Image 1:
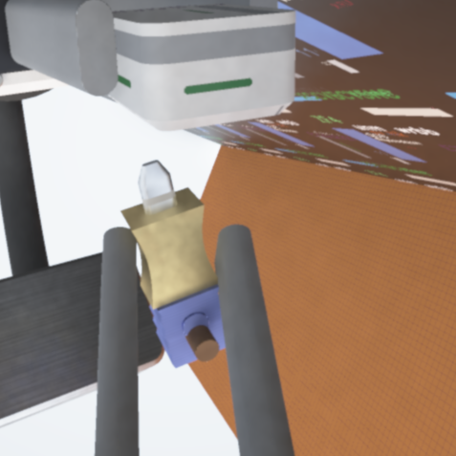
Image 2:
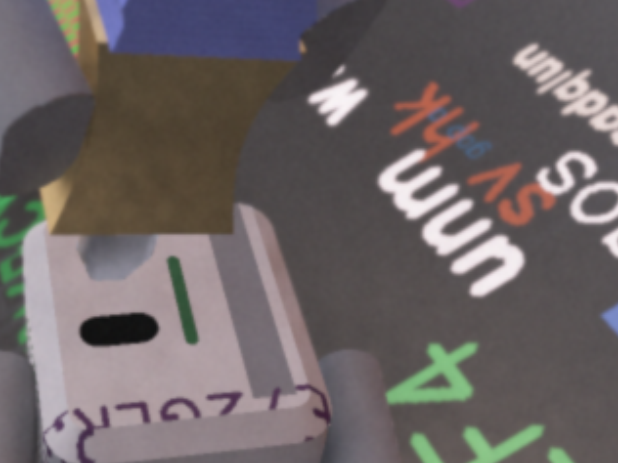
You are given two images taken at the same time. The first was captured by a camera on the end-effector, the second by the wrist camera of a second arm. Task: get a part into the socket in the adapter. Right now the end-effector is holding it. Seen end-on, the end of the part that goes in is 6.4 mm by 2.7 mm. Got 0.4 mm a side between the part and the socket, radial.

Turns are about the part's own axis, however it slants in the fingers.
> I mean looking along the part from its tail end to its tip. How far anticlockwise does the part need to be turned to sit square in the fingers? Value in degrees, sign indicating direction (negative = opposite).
15
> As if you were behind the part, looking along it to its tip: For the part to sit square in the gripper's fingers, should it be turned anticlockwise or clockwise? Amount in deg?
15° anticlockwise
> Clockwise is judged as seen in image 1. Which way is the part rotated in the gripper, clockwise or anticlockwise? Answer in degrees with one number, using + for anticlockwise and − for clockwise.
15
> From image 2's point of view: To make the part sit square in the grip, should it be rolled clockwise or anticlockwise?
Anticlockwise
